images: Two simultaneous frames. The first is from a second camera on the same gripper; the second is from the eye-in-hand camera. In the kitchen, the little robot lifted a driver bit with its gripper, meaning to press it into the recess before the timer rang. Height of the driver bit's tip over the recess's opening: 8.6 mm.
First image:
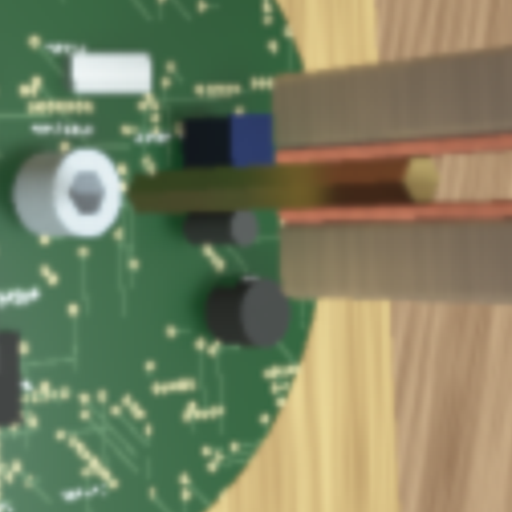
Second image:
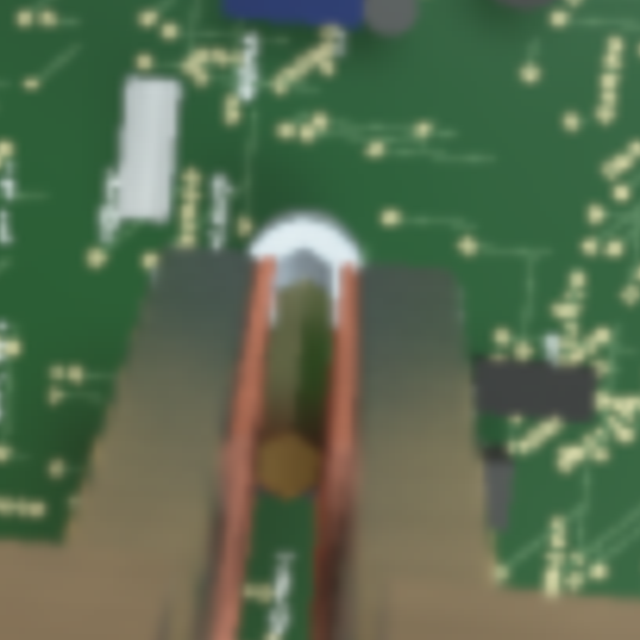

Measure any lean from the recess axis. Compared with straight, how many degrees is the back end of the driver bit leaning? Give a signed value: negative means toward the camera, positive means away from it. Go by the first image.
-5.2°
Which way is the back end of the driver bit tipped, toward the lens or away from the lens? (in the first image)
Toward the lens
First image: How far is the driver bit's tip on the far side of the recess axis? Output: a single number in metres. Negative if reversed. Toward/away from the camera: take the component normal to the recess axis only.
-0.0005
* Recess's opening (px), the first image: x=87, y=192
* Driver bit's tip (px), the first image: x=142, y=193
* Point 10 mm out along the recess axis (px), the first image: x=157, y=189
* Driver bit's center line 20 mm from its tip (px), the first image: x=286, y=186
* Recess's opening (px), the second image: x=302, y=279
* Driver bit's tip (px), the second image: x=304, y=306
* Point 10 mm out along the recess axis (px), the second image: x=300, y=301
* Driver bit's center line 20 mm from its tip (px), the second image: x=296, y=387
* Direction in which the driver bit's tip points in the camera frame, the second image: [0.06, -0.28, 0.96]
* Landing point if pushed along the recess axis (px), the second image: x=305, y=286
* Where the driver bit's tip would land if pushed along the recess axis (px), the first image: x=83, y=195
